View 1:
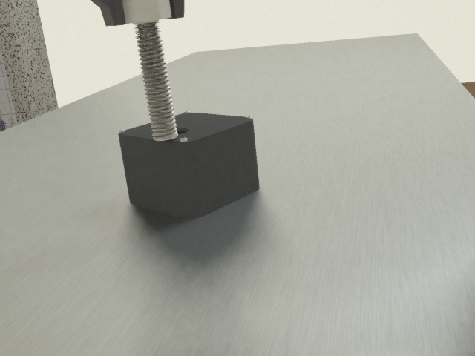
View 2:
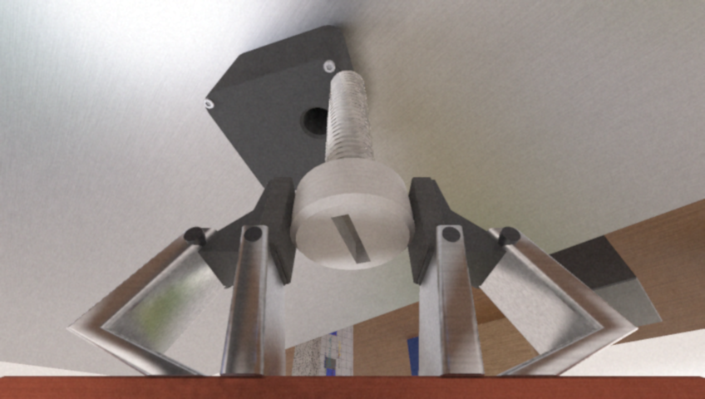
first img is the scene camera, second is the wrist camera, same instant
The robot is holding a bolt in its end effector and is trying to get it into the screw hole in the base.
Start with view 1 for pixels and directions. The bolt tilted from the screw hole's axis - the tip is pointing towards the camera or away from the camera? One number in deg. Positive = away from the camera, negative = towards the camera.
+0.6
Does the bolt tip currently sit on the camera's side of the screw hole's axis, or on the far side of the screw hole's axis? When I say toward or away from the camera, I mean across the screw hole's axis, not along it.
Camera's side
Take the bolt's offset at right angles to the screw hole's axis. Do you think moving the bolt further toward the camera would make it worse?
Yes
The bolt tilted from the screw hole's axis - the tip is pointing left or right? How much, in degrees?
Right, 1.5°
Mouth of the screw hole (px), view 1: (174,131)
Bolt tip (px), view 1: (165,137)
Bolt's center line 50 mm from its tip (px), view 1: (154,72)
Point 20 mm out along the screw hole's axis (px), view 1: (171,108)
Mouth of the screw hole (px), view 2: (318,123)
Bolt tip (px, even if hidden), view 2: (347,87)
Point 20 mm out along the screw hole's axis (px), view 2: (315,141)
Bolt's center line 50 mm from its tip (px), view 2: (349,137)
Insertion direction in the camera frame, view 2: [0.00, -0.72, 0.70]
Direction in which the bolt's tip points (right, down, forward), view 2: [-0.03, -0.72, 0.69]
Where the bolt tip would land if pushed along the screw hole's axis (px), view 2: (347,84)
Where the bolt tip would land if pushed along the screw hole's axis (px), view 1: (166,141)
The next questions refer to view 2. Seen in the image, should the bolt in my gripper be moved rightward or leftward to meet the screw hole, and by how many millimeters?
Leftward, 15.0 mm
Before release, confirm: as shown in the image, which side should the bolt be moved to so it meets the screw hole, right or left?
Left
